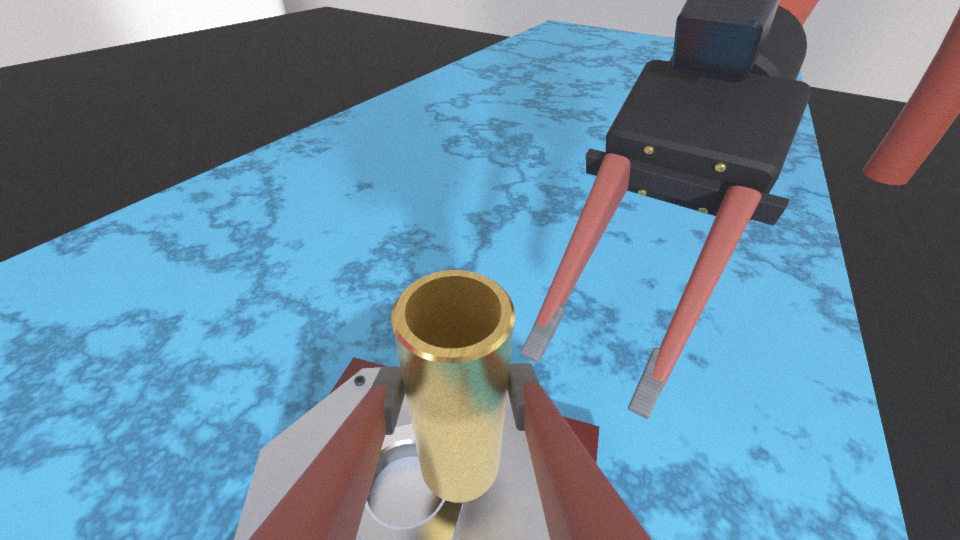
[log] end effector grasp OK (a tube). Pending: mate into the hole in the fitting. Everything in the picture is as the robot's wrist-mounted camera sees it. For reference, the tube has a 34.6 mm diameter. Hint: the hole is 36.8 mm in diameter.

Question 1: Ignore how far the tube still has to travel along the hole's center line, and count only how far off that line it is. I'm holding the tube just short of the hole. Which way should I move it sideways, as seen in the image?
Left.
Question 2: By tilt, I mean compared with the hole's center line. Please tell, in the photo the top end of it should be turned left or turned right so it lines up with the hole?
right
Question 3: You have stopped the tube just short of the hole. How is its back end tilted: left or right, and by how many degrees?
Left, 2°
